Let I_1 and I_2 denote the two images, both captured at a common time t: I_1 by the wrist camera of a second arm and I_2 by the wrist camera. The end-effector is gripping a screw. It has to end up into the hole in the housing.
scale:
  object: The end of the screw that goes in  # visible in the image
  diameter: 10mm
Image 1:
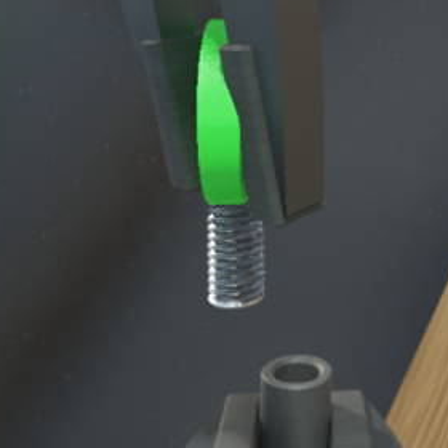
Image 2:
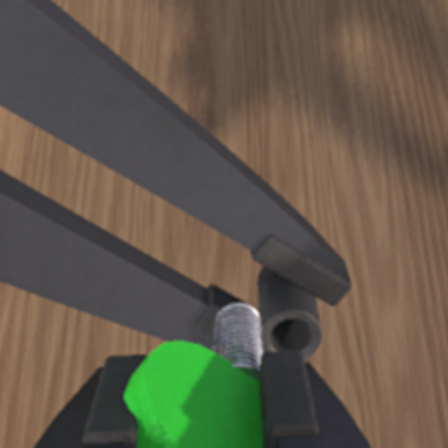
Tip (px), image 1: [237, 297]
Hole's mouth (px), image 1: [297, 370]
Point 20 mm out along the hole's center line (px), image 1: [301, 280]
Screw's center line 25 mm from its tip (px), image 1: [235, 161]
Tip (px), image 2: [237, 322]
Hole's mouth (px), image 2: [291, 338]
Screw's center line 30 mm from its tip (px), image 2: [239, 423]
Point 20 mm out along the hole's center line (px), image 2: [297, 396]
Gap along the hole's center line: 25.8 mm
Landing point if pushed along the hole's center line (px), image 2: [236, 253]
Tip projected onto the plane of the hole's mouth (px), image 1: [231, 437]

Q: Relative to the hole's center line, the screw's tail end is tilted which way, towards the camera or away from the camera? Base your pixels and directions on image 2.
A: Towards

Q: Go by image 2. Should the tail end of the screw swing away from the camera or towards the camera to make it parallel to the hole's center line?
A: Away

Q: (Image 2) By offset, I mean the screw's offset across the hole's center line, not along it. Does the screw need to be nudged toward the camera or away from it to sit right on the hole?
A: Away from it

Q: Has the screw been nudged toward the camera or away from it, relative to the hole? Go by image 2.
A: Toward it

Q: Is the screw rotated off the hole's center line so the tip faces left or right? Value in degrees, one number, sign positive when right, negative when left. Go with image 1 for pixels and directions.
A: 3

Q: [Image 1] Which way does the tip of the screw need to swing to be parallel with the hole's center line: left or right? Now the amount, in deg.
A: Left, 3°

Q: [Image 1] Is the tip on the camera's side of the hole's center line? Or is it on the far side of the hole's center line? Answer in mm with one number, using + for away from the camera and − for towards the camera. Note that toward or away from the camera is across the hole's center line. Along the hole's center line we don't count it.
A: -25.0

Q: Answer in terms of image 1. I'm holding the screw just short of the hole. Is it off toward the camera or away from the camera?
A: It's off toward the camera.
